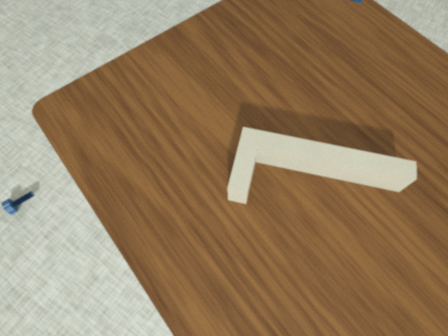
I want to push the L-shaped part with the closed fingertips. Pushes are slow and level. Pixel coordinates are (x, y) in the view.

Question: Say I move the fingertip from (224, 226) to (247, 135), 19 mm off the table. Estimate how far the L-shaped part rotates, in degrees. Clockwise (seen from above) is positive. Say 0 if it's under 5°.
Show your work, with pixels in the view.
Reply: In the view, it goes mostly up.
The center of mass is at (305, 163).
The push's line passes left of the center of mass.
Pushing up, left of the center of mass, turns it clockwise.
Answer: 33
